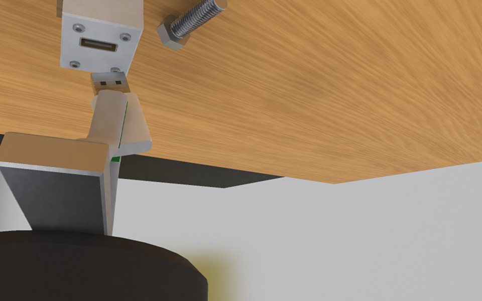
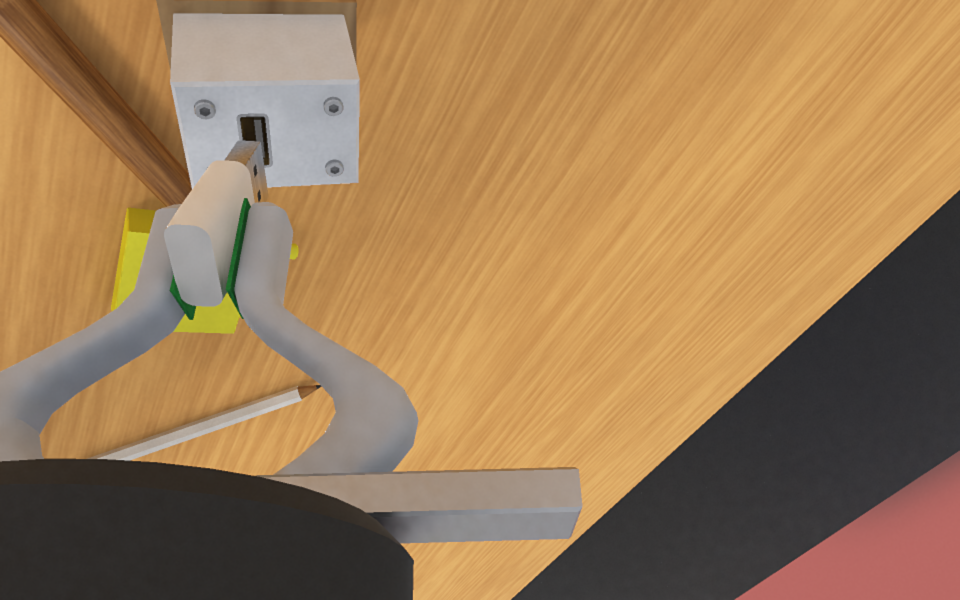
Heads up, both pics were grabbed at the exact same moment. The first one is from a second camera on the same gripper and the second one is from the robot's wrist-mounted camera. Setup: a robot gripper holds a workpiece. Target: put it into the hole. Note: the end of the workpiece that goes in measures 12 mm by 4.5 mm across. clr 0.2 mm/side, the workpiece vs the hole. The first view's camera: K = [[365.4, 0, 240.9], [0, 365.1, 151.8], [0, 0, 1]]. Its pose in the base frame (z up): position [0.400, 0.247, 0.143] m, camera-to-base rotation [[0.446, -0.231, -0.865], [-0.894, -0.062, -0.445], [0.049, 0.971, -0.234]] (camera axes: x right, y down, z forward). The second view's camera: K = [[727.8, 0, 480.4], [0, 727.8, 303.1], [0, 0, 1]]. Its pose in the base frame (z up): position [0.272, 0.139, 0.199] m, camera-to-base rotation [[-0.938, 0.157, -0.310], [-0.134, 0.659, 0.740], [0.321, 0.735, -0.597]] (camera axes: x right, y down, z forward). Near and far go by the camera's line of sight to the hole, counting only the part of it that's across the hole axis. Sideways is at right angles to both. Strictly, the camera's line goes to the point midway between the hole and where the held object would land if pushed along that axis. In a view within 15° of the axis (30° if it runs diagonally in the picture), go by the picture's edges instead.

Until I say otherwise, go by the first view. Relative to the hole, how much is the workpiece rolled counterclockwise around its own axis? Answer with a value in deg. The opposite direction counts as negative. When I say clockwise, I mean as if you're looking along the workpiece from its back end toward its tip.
4
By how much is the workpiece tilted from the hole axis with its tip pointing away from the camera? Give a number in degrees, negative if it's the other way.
16
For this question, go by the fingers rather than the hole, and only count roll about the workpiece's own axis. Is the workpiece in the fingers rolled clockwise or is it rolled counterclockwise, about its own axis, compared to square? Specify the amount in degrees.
Clockwise, 4 deg
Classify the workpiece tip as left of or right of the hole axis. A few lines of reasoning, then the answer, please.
Tip at (107, 76), hole at (98, 44)
Gap along the axis ≈ 13.3 mm
Pushed straight in, it lands at (108, 45)
Its miss has a component of 9.5 px right
Scale that way ≈ 2.8 px/mm
Offset = 9.5 / 2.8 = 3.4 mm
So: Right
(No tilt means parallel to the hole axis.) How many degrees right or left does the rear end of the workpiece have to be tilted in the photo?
13° left.
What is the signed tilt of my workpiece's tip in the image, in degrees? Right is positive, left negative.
-13°
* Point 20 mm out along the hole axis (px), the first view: (97, 91)
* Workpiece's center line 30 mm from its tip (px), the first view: (126, 139)
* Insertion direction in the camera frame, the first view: [-0.09, -0.95, 0.31]
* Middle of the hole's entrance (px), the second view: (255, 141)
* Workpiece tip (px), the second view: (253, 169)
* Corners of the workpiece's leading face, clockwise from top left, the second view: (237, 139), (261, 141), (269, 197), (246, 195)
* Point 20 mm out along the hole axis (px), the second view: (260, 204)
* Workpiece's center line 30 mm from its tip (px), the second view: (202, 253)
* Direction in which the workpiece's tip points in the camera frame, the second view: [0.03, -0.60, 0.80]
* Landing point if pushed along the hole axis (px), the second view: (250, 128)
